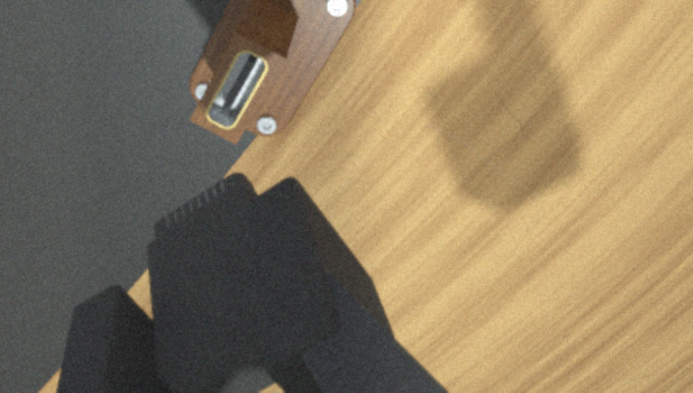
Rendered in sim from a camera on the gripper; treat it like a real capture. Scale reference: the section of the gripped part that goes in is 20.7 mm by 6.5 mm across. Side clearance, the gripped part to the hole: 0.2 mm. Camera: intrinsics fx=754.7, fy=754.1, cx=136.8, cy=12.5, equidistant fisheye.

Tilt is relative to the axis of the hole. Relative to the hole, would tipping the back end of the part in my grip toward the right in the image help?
No
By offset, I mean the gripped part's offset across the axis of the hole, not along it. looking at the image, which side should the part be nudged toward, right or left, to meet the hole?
left
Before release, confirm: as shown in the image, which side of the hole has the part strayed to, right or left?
Right
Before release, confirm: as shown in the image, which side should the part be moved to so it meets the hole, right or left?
Left
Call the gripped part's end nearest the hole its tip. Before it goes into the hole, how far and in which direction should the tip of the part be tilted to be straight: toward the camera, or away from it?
7° toward the camera
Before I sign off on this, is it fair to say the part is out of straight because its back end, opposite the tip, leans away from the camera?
No
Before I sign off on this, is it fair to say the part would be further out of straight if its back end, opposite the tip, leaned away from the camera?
No
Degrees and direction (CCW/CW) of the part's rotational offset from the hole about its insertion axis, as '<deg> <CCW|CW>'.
30 CW
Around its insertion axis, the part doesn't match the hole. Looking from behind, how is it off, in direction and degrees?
Clockwise by 30°
